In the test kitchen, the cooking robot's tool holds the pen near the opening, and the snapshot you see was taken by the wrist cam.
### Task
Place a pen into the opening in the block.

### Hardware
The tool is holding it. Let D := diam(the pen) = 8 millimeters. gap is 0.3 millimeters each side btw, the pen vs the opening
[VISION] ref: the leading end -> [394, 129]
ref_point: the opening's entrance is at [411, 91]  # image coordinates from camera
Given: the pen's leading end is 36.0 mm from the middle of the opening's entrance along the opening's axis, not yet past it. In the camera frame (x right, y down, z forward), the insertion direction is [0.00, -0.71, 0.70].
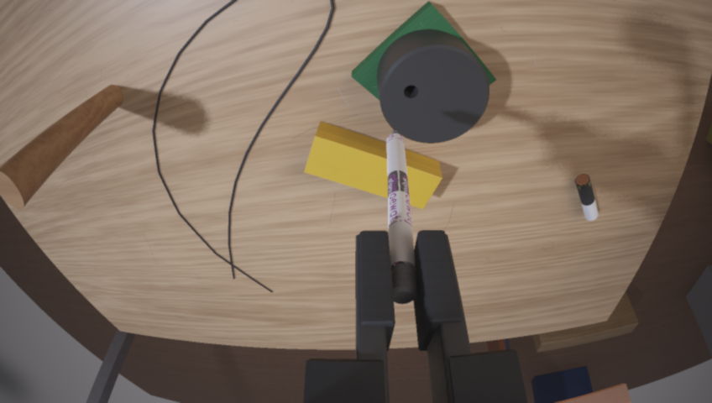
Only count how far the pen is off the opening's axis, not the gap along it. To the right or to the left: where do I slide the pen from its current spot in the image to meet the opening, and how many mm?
To the right, 13.4 mm
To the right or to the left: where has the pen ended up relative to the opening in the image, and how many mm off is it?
To the left, 13.4 mm
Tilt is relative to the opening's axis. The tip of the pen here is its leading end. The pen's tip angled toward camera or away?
away
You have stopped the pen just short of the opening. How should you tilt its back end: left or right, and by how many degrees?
Right, 2°
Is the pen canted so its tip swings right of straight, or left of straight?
Right
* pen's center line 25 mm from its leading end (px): [396, 154]
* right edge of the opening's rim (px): [418, 90]
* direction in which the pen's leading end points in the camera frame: [0.07, -0.63, 0.77]
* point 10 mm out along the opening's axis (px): [413, 99]
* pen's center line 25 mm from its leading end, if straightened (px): [399, 159]
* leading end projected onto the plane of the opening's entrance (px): [388, 96]
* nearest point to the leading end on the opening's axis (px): [420, 124]
